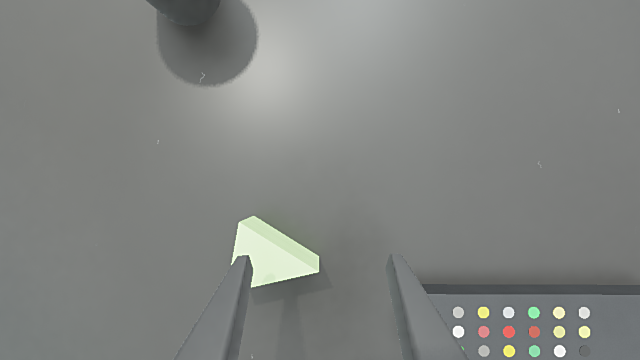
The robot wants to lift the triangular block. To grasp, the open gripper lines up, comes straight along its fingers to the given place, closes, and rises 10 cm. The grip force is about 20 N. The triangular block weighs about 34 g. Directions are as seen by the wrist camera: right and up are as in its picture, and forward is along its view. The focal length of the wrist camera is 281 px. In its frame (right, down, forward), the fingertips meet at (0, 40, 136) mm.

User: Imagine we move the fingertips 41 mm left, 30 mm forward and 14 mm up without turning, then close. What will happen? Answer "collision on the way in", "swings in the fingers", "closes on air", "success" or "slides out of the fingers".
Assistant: slides out of the fingers
